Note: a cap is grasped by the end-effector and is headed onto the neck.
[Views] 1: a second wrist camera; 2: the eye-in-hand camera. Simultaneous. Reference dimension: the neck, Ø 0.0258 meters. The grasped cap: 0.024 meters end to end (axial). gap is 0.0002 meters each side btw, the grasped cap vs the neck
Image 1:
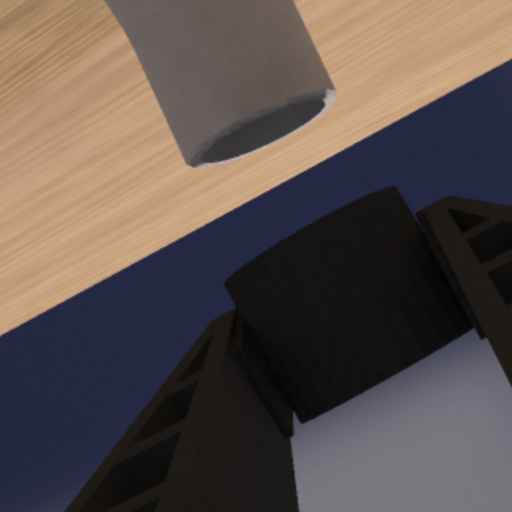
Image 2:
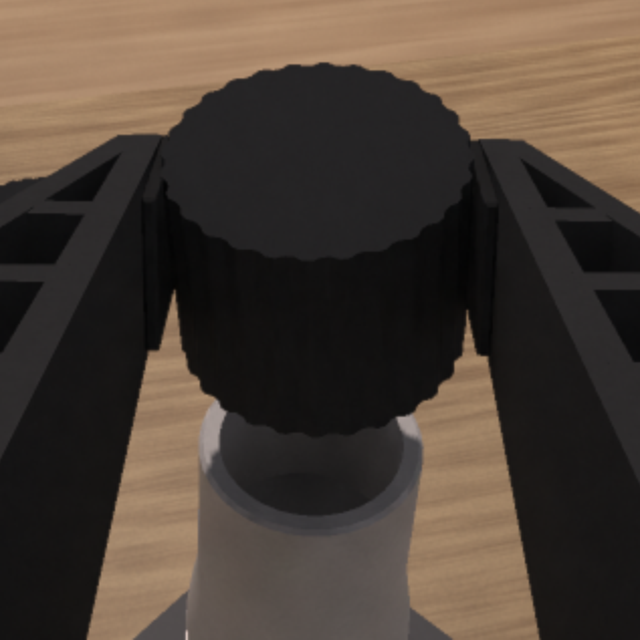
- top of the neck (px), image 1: [263, 132]
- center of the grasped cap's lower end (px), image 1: [310, 236]
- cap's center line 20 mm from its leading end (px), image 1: [375, 351]
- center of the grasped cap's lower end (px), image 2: [323, 327]
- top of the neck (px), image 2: [311, 440]
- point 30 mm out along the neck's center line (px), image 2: [326, 248]
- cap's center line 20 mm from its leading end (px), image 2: [317, 185]
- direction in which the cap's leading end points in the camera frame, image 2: [0.03, 0.77, 0.63]
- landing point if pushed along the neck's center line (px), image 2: [314, 434]
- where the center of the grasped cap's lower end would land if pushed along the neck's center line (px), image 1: [262, 133]

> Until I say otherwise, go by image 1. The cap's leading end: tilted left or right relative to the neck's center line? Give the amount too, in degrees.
left, 5 degrees

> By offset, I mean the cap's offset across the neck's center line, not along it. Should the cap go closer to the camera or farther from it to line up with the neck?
Closer

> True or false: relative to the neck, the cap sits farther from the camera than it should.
True
